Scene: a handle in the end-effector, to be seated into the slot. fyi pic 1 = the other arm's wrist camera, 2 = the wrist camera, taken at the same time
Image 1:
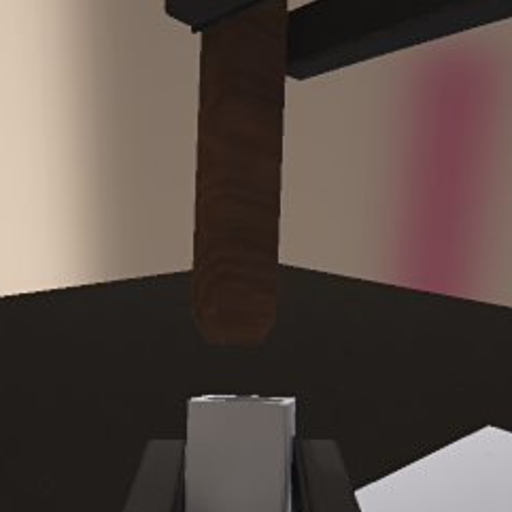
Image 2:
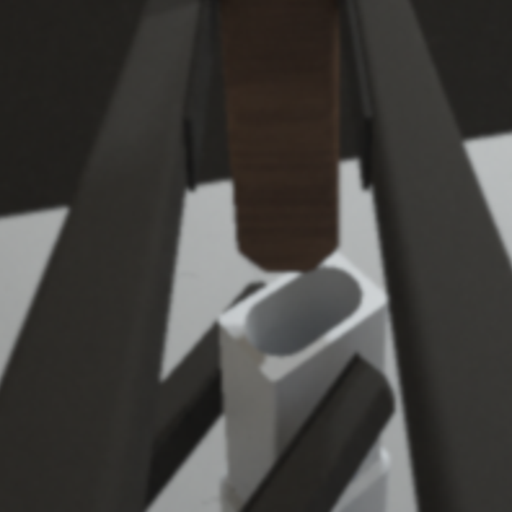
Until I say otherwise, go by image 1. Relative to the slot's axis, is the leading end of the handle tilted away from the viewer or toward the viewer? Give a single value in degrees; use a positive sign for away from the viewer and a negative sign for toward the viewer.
1
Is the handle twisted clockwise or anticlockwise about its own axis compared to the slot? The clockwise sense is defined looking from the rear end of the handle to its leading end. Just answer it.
clockwise
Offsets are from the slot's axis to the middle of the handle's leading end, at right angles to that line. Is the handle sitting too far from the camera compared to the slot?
No
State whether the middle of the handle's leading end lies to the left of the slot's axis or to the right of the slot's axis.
left
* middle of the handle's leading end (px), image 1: (233, 344)
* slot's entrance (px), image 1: (246, 399)
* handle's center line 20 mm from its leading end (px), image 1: (238, 213)
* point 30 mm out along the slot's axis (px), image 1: (254, 205)
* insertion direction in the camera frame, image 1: [-0.04, 1.00, 0.01]
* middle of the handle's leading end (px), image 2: (288, 262)
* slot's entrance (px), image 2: (304, 308)
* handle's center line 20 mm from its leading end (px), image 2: (284, 157)
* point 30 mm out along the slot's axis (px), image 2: (303, 151)
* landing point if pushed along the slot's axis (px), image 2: (289, 303)
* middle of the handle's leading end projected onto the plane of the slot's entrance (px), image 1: (231, 398)
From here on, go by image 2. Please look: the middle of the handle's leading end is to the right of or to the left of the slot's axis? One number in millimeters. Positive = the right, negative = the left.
-2.3
